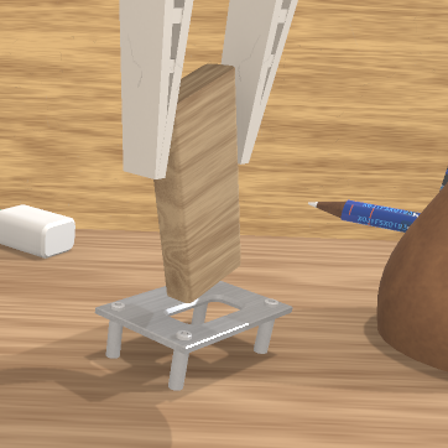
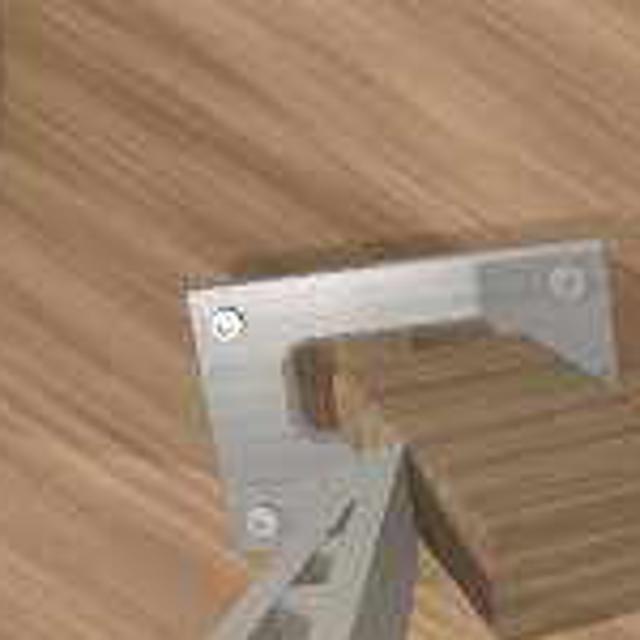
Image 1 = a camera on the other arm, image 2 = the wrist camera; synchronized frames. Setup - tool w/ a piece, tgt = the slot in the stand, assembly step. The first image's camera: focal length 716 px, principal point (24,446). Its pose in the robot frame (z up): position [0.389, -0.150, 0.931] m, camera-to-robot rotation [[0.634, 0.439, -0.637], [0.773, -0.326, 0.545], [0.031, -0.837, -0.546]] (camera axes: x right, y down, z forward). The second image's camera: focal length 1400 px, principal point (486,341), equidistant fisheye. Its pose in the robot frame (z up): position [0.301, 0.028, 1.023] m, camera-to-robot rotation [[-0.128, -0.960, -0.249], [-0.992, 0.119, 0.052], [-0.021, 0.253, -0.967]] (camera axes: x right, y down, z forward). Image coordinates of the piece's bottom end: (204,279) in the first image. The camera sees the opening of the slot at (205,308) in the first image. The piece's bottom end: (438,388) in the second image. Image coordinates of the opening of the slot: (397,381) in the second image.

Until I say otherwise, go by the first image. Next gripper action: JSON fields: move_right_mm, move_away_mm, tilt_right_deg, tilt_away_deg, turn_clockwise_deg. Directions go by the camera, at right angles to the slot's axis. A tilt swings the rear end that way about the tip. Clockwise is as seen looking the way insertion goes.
{"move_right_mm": 2.2, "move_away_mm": 6.6, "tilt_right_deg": 12, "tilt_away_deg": 15, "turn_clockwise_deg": -1}
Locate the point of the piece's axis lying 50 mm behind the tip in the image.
(193,130)
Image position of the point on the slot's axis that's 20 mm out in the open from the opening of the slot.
(215,252)
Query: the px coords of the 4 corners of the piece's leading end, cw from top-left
(164,295), (217,255), (243,263), (189,305)
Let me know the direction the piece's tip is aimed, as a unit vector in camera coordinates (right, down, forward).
[0.23, 0.69, 0.69]
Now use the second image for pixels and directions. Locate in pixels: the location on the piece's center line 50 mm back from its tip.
(580,513)
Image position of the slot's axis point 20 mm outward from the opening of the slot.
(384,426)
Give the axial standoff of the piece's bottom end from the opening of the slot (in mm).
12.7 mm
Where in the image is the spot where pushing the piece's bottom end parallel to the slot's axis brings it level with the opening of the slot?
(442,362)
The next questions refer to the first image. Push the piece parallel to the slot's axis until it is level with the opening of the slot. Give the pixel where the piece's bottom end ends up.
(197,314)
